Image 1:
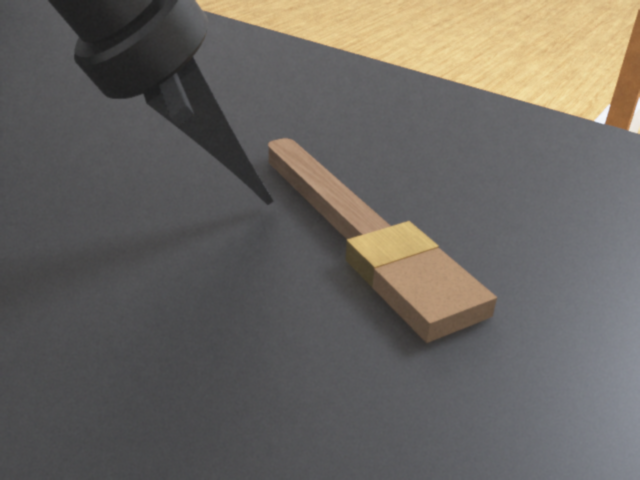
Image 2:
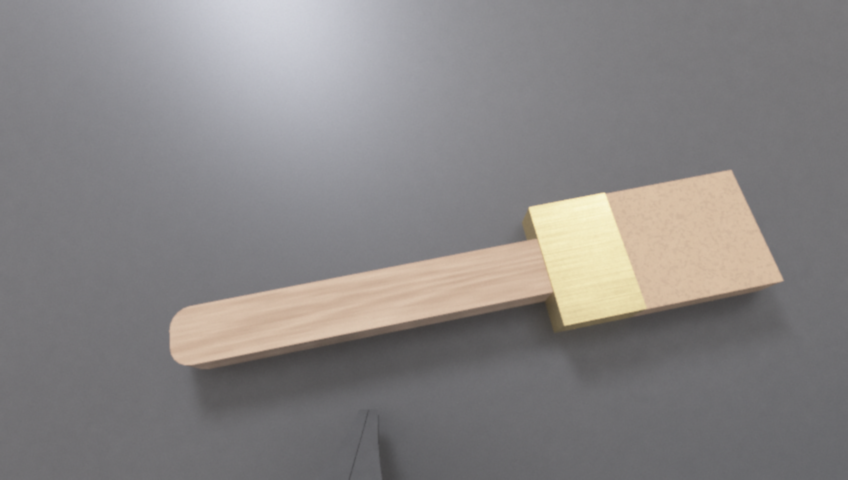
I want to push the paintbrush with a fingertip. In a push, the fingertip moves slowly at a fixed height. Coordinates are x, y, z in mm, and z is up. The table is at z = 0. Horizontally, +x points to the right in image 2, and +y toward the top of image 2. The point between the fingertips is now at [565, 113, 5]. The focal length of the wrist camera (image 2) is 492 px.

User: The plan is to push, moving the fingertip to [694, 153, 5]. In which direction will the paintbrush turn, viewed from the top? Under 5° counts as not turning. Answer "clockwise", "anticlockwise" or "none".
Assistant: none
